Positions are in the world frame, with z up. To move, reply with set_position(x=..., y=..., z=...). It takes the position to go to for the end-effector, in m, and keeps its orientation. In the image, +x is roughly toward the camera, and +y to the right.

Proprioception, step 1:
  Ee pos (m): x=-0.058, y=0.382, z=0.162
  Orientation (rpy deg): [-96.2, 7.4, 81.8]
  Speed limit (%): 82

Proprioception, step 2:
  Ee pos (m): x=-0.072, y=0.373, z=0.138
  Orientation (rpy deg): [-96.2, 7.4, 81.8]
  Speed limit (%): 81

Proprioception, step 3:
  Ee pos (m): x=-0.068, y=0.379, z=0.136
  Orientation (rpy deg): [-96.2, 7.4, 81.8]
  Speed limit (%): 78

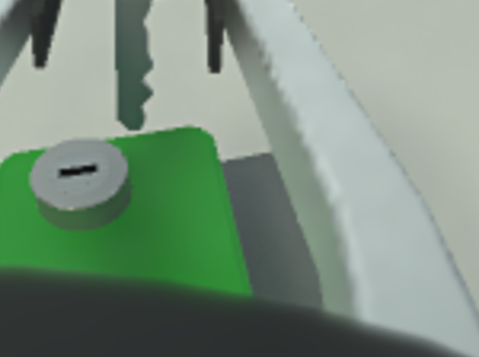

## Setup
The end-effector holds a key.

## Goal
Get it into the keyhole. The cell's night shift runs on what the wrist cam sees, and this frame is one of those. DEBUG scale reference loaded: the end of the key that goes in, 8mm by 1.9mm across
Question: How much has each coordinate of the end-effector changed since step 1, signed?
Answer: x=-0.010, y=-0.003, z=-0.026
